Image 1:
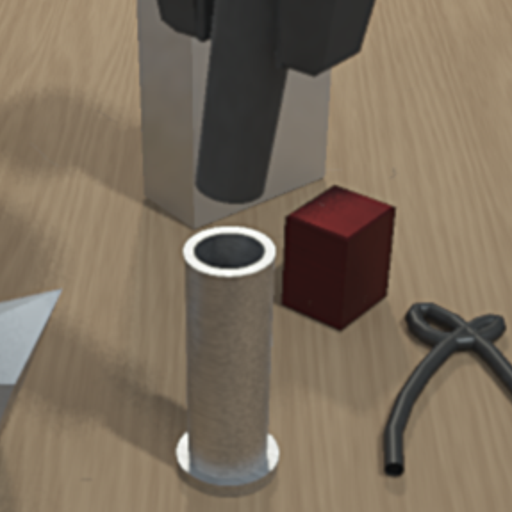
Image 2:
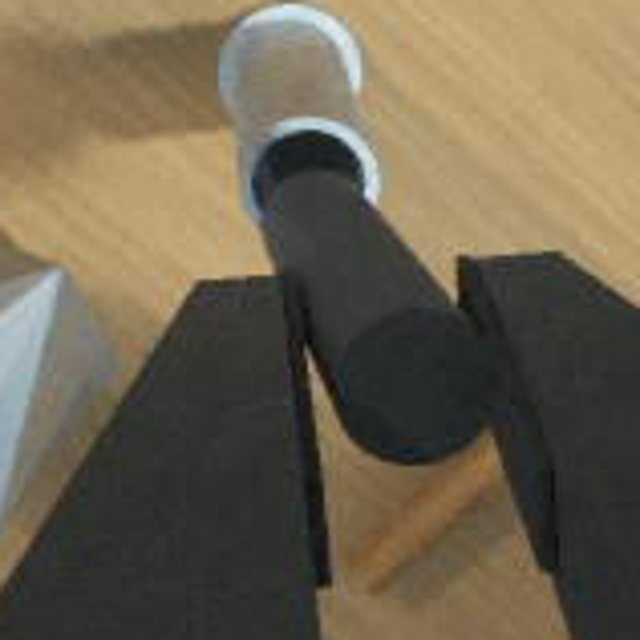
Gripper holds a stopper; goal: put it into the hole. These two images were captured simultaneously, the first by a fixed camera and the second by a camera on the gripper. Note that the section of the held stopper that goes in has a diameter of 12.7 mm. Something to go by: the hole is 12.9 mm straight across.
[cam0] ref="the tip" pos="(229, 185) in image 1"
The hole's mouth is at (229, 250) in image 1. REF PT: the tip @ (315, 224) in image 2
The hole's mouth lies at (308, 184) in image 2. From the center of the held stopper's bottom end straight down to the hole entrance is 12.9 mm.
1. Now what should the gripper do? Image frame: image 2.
Tilt the stopper's back end 7 deg to the left and 3 deg further from the camera, pivoting on its tip. Then push it straight in.
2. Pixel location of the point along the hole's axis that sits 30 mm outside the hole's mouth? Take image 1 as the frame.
(230, 91)
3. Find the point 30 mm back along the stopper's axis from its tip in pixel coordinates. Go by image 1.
(255, 17)
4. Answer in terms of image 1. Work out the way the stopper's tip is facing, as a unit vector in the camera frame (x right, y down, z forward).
[-0.07, 0.77, 0.64]
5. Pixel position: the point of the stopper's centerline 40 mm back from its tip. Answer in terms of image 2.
(400, 361)
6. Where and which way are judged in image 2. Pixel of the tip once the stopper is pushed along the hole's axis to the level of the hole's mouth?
(308, 184)
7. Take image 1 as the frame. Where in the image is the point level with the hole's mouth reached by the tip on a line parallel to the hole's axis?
(229, 250)
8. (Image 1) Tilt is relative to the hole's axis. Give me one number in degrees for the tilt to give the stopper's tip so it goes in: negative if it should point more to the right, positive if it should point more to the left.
-7°
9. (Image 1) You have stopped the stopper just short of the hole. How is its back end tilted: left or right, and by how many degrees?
Right, 7°
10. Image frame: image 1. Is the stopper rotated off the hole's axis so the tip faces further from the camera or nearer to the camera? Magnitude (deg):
further, 2 deg
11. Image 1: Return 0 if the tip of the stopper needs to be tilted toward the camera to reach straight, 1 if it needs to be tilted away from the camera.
0
